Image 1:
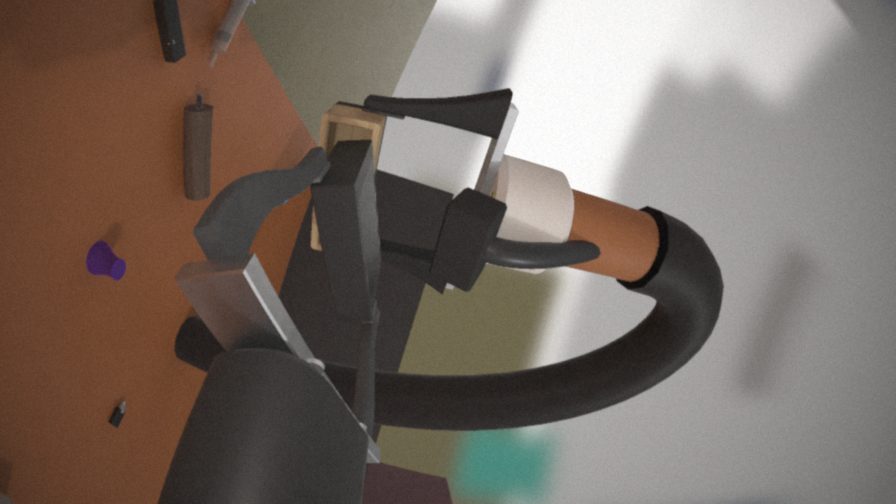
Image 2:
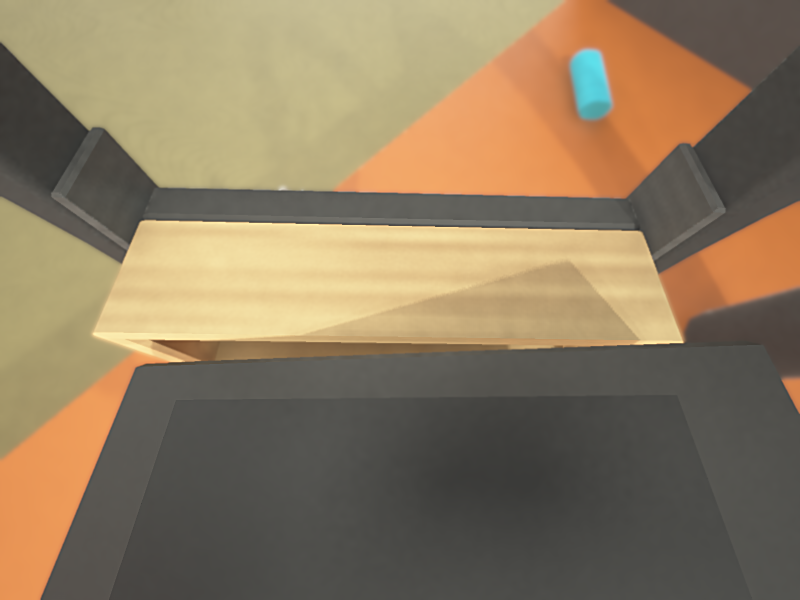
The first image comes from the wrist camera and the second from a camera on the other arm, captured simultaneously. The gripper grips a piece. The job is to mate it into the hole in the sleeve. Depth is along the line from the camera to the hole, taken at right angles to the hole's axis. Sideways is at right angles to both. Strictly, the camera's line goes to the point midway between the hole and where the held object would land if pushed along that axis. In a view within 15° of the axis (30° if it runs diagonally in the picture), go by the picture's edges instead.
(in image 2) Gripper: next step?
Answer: Tilt the piece's back end 2.8° away from the camera, pivoting on its leading end. Twist it 13.0° clockwise, as seen from its back end. Move the piece 0.16 cm left and 1.21 cm away from the camera. Then push it straight in.
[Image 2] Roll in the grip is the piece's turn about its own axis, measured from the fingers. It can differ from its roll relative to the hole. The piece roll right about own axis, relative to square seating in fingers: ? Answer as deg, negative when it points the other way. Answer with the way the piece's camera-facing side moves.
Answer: 10.0
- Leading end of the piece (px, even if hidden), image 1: [360, 203]
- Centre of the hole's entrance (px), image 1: [340, 192]
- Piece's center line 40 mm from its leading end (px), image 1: [347, 250]
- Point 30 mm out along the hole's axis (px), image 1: [324, 224]
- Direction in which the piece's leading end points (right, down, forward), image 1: [-0.05, -0.60, 0.80]
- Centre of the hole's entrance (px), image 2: [393, 360]
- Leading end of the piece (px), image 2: [403, 370]
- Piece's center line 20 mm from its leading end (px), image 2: [400, 555]
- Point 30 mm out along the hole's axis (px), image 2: [389, 576]
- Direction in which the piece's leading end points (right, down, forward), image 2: [0.02, -0.89, 0.45]
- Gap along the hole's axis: 0.40 cm
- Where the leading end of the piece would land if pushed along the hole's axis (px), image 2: [403, 341]
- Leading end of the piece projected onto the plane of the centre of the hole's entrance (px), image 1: [362, 199]
